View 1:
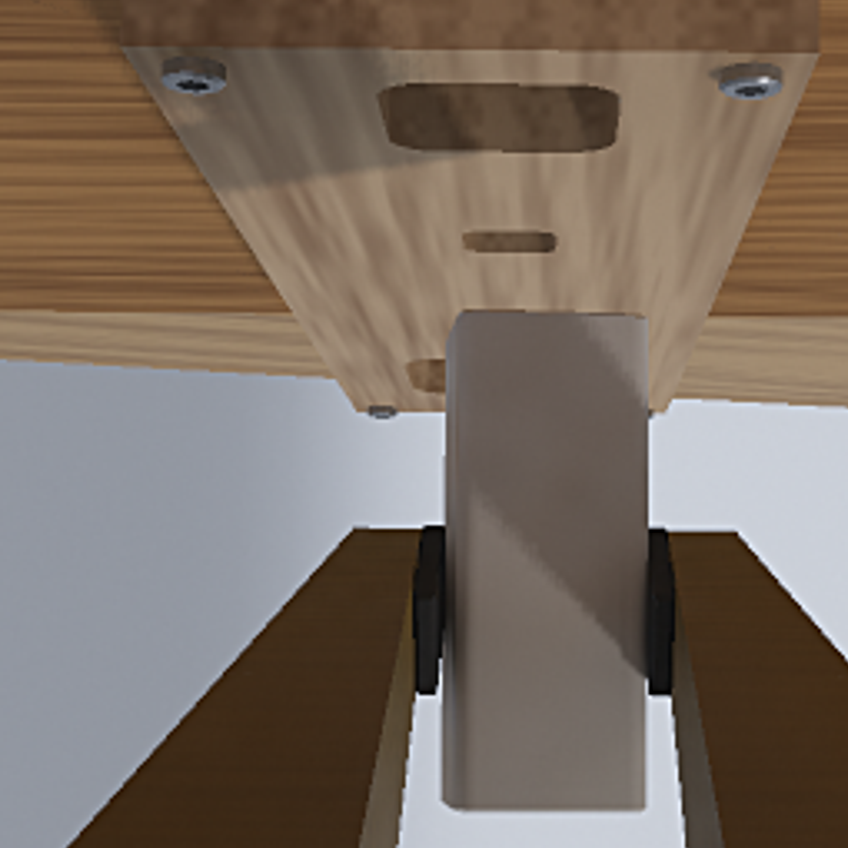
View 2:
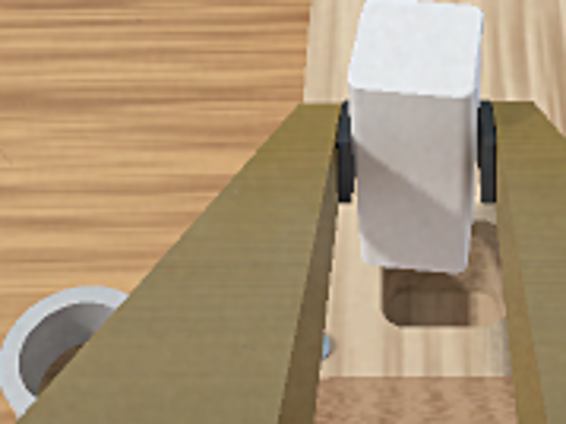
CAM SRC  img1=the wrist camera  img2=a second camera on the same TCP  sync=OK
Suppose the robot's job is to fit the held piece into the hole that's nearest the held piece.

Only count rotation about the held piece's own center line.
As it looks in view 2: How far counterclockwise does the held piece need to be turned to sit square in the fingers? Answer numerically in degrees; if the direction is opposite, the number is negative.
7
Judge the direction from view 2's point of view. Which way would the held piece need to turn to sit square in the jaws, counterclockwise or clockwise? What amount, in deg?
Counterclockwise, 7 deg
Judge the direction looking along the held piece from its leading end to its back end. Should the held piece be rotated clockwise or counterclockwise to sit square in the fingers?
Clockwise
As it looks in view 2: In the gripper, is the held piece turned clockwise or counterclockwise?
Clockwise
